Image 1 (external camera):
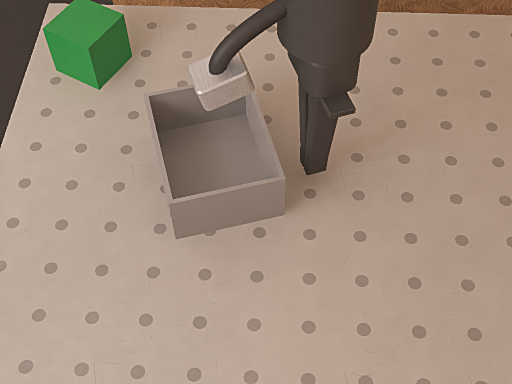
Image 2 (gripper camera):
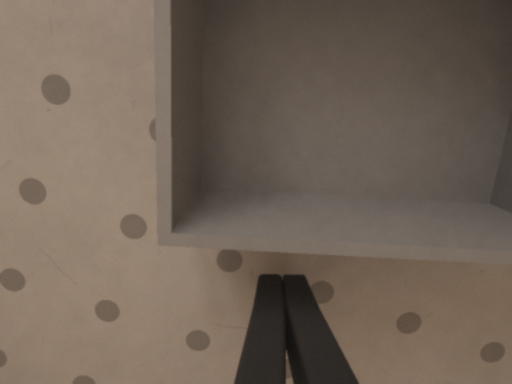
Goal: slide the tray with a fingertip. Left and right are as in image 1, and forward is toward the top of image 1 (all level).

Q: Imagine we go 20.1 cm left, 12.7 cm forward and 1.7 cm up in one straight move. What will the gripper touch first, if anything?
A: The tray
